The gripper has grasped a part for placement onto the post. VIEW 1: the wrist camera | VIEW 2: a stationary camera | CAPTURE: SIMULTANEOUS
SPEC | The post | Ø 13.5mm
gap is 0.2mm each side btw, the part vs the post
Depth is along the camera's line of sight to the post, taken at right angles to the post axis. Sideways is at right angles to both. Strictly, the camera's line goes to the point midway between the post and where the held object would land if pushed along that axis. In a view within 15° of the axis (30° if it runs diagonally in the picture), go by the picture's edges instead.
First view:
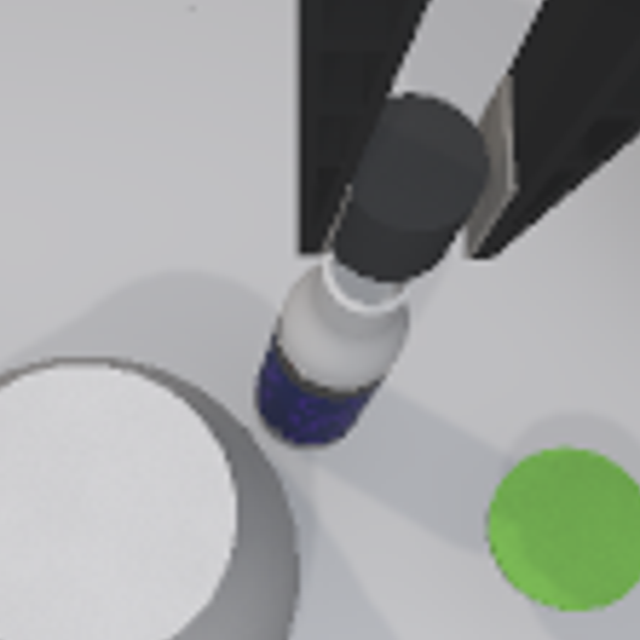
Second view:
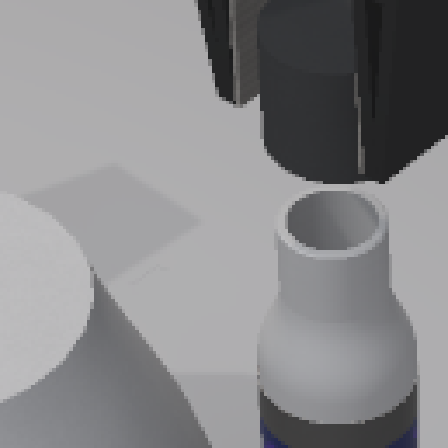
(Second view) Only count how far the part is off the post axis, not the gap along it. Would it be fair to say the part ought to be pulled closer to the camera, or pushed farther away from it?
pulled

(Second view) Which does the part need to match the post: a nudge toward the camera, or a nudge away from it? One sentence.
It needs a nudge toward the camera.

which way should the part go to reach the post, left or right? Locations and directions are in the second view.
left

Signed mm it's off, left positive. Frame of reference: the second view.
-1.3 mm
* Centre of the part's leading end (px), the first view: (387,219)
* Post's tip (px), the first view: (370,267)
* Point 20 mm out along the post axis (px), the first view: (402,202)
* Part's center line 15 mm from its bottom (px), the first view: (413,164)
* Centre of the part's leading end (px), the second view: (340,136)
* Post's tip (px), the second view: (332,220)
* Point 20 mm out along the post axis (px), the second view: (327,82)
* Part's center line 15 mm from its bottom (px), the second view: (336,29)
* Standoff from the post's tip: 11.2 mm
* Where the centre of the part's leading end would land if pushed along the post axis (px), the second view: (342,212)
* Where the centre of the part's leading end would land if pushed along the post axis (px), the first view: (370,255)

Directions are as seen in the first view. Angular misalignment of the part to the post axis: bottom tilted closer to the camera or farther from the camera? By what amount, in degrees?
0 deg

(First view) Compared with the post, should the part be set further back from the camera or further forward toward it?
Further forward
